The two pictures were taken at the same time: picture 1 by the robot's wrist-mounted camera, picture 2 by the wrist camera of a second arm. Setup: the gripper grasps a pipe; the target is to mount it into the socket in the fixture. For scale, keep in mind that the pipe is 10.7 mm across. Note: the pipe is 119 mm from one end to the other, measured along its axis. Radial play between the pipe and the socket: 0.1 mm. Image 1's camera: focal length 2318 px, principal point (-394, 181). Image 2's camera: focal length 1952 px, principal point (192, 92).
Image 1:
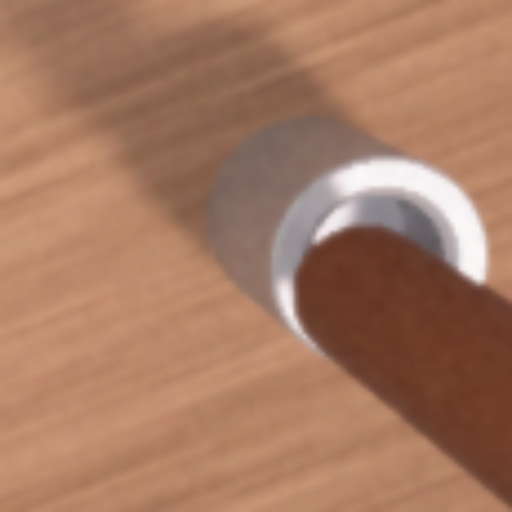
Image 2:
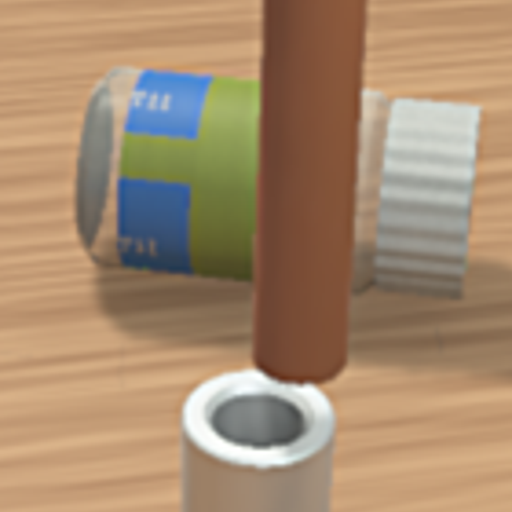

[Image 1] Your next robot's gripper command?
Shift the pipe 4.3 mm right. Then push it straight in.
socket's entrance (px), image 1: (380, 264)
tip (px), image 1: (360, 292)
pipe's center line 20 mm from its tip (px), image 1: (458, 362)
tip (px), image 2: (299, 358)
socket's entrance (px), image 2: (258, 414)
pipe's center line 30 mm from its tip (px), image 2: (309, 120)
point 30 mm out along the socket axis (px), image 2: (266, 185)
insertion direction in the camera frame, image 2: [-0.01, 0.89, 0.46]
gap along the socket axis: 8.1 mm
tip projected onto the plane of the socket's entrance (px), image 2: (296, 417)
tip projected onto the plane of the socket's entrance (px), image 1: (327, 267)
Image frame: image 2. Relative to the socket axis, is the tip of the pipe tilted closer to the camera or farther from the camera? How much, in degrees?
0°
